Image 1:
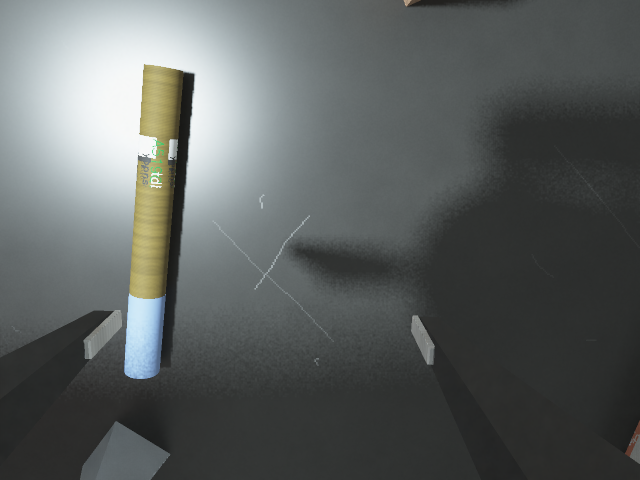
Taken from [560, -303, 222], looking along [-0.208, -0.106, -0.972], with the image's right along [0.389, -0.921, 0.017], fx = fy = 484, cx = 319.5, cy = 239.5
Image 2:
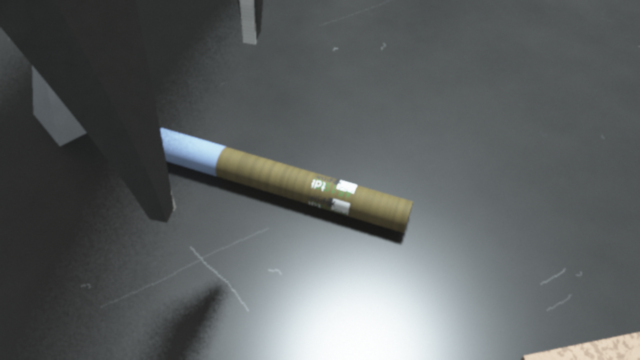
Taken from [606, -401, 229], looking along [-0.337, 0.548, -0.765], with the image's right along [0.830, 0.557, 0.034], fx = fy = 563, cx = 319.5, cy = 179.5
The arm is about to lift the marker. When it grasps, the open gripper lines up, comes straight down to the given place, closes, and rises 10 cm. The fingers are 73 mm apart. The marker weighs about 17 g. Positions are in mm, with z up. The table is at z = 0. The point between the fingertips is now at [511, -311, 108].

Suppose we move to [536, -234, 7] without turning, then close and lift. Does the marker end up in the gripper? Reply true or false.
true
